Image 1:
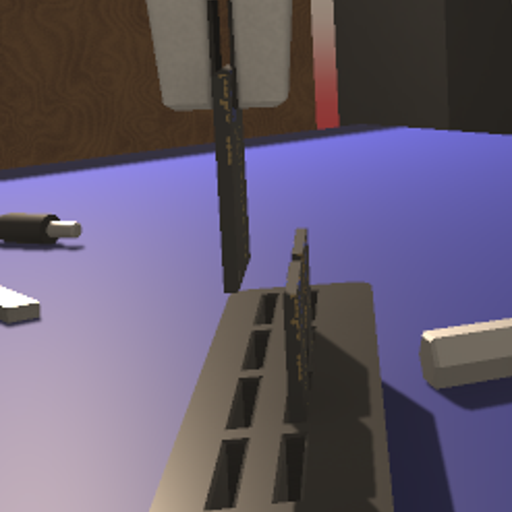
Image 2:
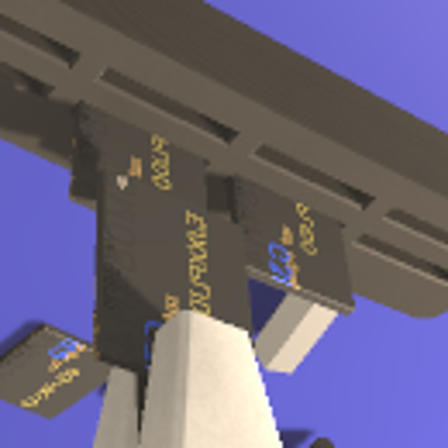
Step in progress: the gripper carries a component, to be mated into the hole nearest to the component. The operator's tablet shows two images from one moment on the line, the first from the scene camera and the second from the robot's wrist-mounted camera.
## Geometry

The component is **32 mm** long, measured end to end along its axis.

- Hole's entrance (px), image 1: [245, 401]
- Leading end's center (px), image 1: [238, 275]
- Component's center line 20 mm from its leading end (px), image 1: [230, 147]
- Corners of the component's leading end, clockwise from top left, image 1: [237, 259], [250, 258], [239, 292], [223, 293]
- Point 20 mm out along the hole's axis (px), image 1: [238, 276]
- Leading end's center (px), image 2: [171, 200]
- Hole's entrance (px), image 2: [168, 107]
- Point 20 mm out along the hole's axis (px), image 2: [172, 200]
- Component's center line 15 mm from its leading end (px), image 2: [175, 280]
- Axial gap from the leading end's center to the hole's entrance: 20.1 mm
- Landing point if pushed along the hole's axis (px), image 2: [168, 107]
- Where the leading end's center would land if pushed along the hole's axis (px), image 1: [245, 401]
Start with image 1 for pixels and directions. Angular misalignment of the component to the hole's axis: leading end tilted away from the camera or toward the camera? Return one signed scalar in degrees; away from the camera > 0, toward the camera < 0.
0
